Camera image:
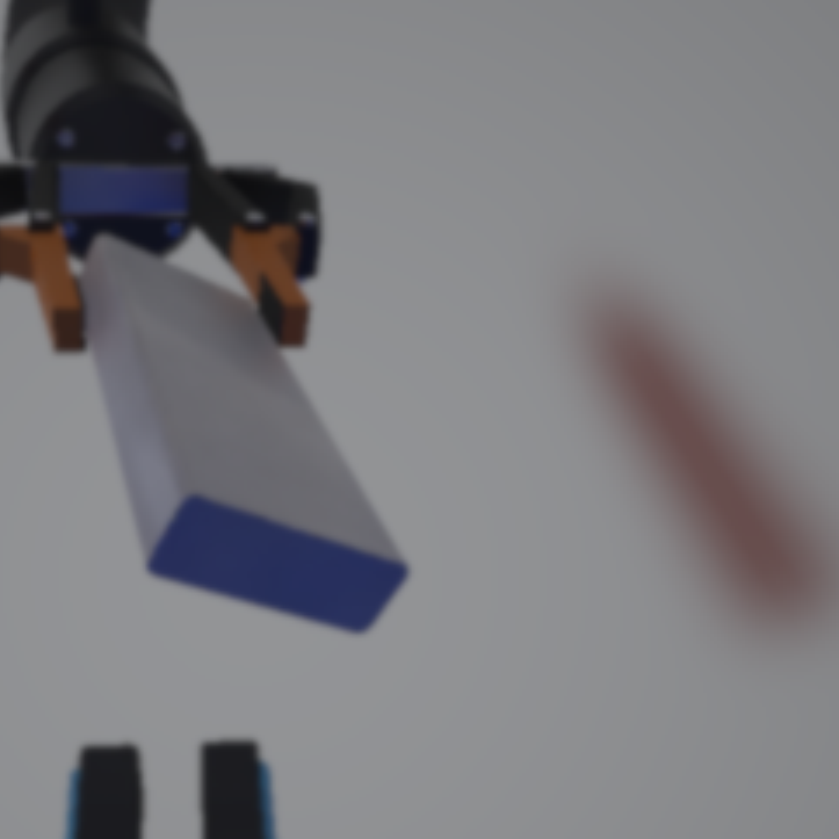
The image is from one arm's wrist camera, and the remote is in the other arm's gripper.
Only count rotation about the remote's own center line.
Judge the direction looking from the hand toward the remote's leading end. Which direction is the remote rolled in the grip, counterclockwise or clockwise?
counterclockwise
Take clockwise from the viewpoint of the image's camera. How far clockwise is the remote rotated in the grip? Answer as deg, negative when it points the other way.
24
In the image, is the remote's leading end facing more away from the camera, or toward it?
toward
